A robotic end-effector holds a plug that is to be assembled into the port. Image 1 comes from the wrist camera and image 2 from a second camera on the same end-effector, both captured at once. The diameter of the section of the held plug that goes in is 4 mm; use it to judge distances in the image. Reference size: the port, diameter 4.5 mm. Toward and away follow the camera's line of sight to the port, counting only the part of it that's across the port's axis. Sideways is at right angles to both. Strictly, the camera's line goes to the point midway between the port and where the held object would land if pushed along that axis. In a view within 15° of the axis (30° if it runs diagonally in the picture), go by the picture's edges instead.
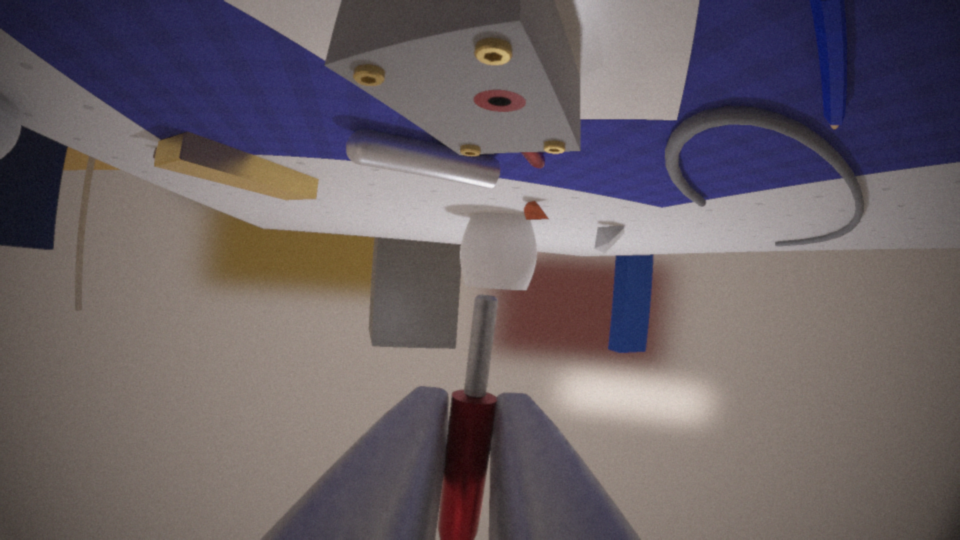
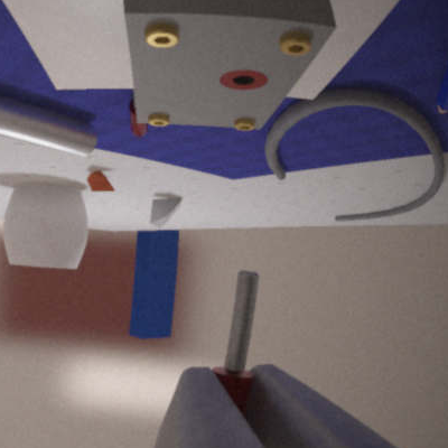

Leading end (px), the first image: (486, 295)
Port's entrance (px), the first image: (499, 101)
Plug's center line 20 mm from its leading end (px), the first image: (473, 406)
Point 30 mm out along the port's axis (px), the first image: (488, 262)
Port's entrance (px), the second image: (243, 80)
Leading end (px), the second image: (248, 271)
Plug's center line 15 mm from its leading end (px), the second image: (236, 355)
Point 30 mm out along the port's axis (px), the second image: (247, 239)
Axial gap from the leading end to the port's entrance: 35.6 mm
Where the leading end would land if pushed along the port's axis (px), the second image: (246, 78)
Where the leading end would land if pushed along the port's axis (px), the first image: (500, 99)
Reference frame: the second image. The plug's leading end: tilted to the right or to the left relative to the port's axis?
Right
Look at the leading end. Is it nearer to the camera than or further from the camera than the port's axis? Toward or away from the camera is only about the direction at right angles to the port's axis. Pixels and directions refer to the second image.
Nearer
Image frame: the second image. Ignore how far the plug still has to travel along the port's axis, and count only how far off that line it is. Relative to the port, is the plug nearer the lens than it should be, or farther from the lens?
Nearer
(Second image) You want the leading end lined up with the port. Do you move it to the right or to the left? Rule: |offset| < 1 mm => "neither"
neither
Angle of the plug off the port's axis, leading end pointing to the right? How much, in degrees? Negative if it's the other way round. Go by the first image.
3
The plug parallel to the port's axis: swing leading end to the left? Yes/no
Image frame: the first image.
Yes
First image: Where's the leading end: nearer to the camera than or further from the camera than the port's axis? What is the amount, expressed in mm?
0.9 mm nearer
